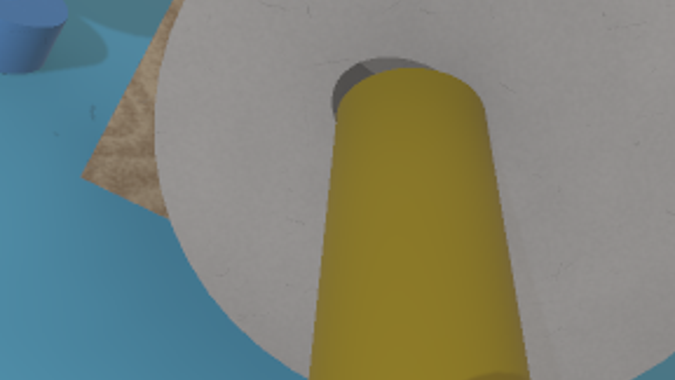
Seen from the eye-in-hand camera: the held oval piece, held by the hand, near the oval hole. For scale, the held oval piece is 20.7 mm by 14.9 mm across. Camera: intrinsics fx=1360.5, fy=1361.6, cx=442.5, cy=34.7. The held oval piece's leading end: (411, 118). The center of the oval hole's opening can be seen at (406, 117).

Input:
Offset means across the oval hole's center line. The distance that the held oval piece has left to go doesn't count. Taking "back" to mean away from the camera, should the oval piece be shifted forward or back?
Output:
back

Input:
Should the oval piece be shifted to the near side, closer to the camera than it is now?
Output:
No

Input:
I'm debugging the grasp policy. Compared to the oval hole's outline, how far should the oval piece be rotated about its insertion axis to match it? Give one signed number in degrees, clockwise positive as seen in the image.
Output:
30°
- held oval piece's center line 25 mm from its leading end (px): (413, 196)
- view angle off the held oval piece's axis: 22 degrees
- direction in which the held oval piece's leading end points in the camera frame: [-0.03, -0.32, 0.95]
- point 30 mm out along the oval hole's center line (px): (408, 211)
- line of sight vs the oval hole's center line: 22 degrees
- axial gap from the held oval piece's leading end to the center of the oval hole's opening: 2.9 mm
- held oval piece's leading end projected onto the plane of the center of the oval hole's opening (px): (410, 110)
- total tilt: 0 degrees
